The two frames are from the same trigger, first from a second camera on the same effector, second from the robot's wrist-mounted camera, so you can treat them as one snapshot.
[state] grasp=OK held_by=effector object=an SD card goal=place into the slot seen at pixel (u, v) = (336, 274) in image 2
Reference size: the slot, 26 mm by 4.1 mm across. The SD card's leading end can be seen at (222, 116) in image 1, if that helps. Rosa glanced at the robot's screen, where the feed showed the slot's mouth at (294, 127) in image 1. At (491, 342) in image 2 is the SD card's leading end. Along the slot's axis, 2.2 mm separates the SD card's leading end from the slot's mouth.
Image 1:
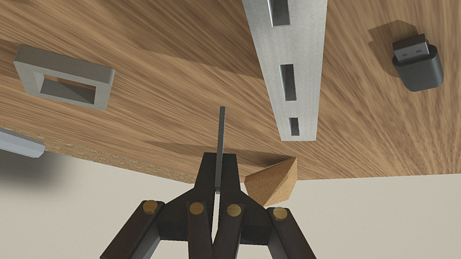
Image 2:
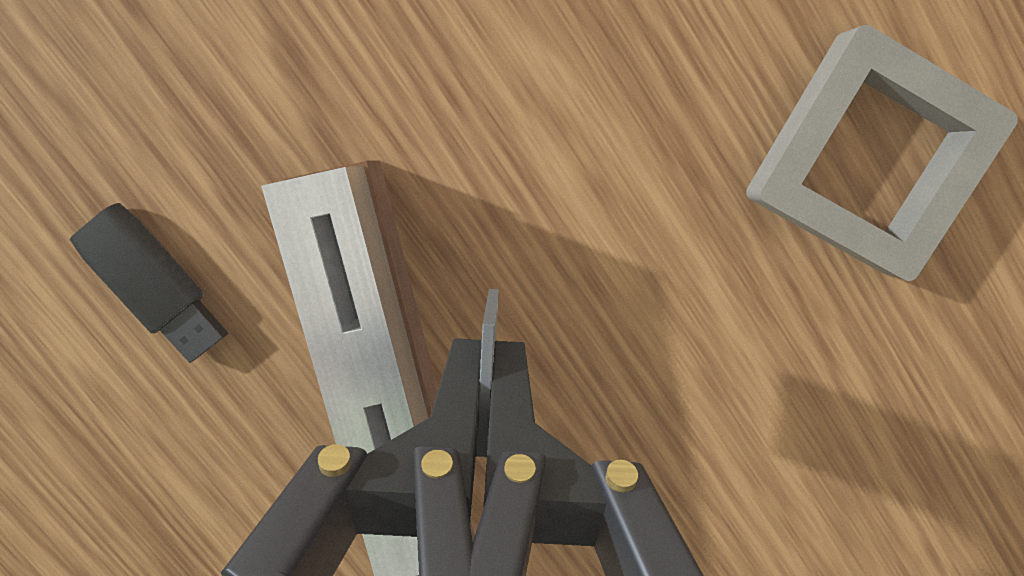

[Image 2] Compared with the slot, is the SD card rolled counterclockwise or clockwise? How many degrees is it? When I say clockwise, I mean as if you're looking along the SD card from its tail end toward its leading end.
16° clockwise

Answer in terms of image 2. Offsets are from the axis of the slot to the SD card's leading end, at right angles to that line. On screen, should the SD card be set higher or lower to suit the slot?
higher

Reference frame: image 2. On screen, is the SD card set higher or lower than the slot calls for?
lower

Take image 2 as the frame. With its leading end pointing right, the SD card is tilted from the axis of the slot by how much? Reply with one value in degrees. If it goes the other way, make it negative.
1

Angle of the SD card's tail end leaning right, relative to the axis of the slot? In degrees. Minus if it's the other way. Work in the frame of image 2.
-1
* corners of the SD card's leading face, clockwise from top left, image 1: (220, 106), (225, 106), (224, 125), (220, 125)
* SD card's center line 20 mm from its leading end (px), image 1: (219, 161)
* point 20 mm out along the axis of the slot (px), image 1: (294, 168)
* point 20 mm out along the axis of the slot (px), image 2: (310, 292)
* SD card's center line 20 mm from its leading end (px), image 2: (487, 370)
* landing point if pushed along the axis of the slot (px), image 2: (491, 339)
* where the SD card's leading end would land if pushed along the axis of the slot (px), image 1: (222, 112)

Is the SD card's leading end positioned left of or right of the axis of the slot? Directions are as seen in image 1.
left
